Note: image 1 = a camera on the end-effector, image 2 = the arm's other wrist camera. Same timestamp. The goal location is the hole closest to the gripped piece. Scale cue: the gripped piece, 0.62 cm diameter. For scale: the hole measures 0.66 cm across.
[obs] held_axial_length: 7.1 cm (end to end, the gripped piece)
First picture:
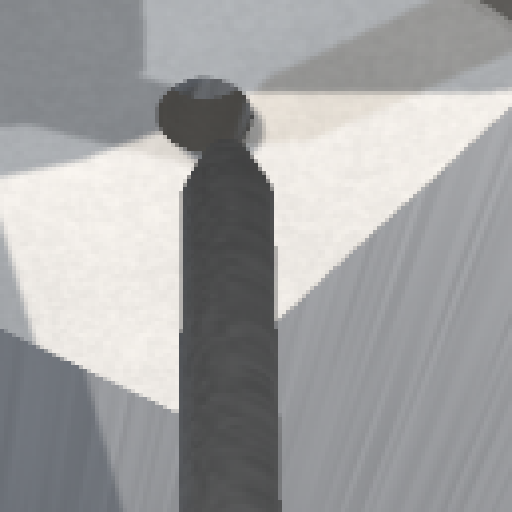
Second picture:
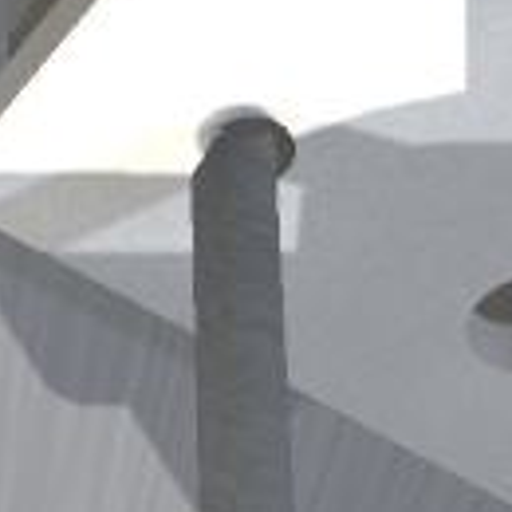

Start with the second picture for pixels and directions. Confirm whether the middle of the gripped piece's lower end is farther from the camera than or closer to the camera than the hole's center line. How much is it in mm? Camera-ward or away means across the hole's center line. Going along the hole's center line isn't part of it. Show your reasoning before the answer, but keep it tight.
The second picture: leading end at [232, 147], hole at [251, 151]
The first picture: leading end at [227, 156], hole at [204, 116]
Let g be the gap along the axis, d the offset away from the second picture's camera, and s the offset to the right in the second picture
s ≈ -1.4 mm
In the second picture it looks -0.3 mm out along the axis: 0.66 g + 0.75 d = -0.3
In the first picture it looks 2.6 mm out along the axis: 0.67 g - 0.74 d + 0.06 s = 2.6
Solving: g = 1.8 mm, d = -2.0 mm
So: Closer, 2.0 mm
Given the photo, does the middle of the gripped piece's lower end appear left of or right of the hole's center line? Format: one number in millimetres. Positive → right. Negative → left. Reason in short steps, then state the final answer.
Leading end at [232, 147], hole at [251, 151]
Gap along the axis ≈ 1.8 mm
Pushed straight in, it lands at [231, 130]
Its miss has a component of 18.7 px left
Scale that way ≈ 13.54 px/mm
Offset = 18.7 / 13.54 = 1.4 mm
So: -1.4
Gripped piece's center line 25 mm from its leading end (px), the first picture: [228, 441]
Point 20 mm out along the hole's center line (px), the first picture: [204, 337]
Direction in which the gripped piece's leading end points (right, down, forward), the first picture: [0.00, -0.84, 0.55]
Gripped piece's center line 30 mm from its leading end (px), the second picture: [245, 463]
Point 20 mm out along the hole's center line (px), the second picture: [260, 351]
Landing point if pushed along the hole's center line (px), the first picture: [226, 137]
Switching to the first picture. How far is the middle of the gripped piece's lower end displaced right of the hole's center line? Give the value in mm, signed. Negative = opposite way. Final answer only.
1.5
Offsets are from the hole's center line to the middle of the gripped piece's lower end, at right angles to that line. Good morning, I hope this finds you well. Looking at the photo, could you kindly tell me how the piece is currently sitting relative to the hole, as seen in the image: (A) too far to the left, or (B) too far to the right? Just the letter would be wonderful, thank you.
B
